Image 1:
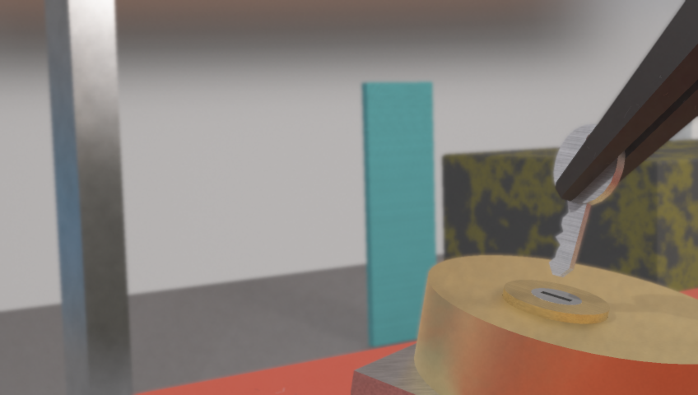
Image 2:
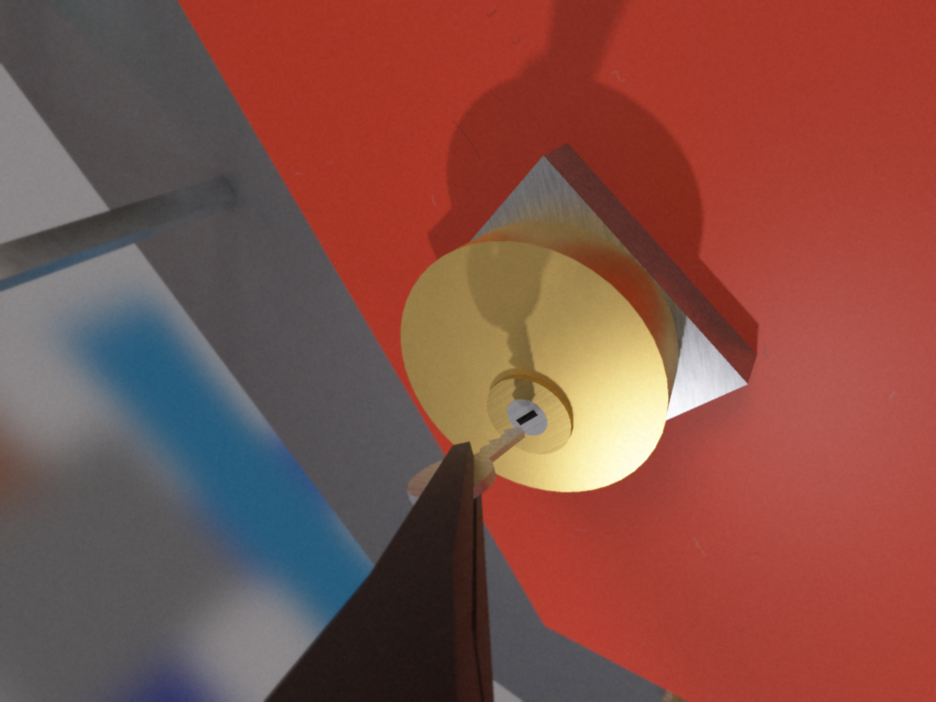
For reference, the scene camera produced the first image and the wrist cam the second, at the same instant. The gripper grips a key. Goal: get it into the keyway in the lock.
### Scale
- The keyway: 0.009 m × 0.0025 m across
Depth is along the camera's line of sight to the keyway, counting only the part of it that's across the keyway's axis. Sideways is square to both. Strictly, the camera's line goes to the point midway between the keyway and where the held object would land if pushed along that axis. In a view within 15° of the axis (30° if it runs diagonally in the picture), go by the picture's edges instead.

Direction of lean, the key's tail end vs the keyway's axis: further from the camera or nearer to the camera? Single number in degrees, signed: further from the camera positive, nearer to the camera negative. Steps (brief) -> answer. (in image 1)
Tip at x=557, y=275
20 mm back along its center line: x=576, y=207
If it were straight, that would be at x=571, y=207
The difference has a component of 2.7 px further from the camera
At about 0.61 px/mm, that's 2.7 / 0.61 = 4.4 mm
Its tail end leans asin(4.4 / 20) = 13° that way, so its tip points nearer to the camera
So: +13
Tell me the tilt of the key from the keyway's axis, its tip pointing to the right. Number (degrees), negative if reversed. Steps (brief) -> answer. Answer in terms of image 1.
Tip at x=557, y=275
20 mm back along its center line: x=576, y=207
If it were straight, that would be at x=571, y=207
The difference has a component of 5.1 px to the right
At about 3.65 px/mm, that's 5.1 / 3.65 = 1.4 mm
Its tail end leans asin(1.4 / 20) = 4° that way, so its tip points to the left
So: -4
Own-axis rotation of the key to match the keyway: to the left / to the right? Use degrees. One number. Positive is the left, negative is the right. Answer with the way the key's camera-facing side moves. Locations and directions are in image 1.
-25
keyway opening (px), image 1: x=556, y=296
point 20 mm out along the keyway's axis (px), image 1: x=569, y=228
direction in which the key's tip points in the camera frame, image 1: [-0.26, 0.96, 0.00]
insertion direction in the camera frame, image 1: [-0.14, 0.97, 0.20]
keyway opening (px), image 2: x=526, y=417
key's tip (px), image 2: x=518, y=429
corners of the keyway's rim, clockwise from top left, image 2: x=515, y=420, x=533, y=409, x=538, y=415, x=520, y=425
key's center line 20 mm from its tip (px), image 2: x=480, y=458
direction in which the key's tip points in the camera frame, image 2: [0.64, -0.26, 0.73]
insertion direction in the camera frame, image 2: [0.49, -0.44, 0.75]
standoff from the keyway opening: 6.0 mm
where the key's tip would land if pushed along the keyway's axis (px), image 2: x=526, y=418
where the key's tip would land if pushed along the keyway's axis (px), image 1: x=554, y=296
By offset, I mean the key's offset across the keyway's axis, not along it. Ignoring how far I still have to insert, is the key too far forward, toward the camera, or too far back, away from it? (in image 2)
It's too far back.
